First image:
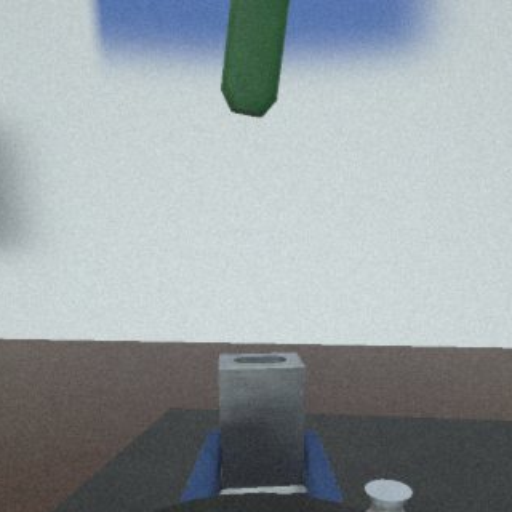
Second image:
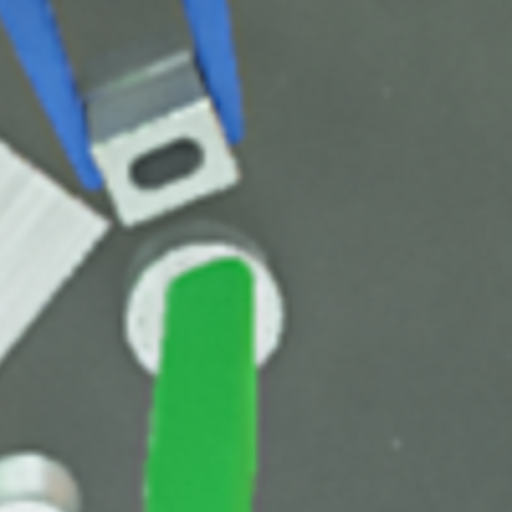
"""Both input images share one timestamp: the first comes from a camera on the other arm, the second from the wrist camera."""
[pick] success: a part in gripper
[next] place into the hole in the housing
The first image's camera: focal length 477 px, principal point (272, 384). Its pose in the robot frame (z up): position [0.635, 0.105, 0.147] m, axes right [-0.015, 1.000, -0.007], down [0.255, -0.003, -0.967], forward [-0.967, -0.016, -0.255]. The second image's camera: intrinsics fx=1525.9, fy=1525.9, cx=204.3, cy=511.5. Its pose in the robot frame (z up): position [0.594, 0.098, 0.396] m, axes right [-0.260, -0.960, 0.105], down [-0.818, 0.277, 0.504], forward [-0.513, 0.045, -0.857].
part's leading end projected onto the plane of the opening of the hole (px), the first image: (251, 359)
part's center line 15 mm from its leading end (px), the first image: (255, 44)
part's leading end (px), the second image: (210, 272)
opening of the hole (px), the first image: (260, 359)
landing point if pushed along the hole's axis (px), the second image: (178, 160)
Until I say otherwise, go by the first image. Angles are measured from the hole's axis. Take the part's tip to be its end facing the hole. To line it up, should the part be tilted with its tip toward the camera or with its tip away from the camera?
Tilt it 5° with its tip away from the camera.
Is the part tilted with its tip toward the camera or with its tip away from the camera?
It's tilted 5° with its tip toward the camera.
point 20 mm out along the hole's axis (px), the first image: (259, 288)
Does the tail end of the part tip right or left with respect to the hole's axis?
right
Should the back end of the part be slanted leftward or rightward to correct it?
It should be slanted leftward.
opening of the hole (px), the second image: (166, 164)
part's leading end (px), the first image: (246, 112)
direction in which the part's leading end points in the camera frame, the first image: [-0.14, 0.97, 0.21]
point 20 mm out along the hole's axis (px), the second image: (174, 196)
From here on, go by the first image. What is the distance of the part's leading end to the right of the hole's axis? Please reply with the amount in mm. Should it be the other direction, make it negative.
-2.5
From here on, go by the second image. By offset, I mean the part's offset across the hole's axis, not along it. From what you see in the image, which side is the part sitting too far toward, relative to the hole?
The right
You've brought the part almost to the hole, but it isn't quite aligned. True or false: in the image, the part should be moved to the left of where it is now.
True
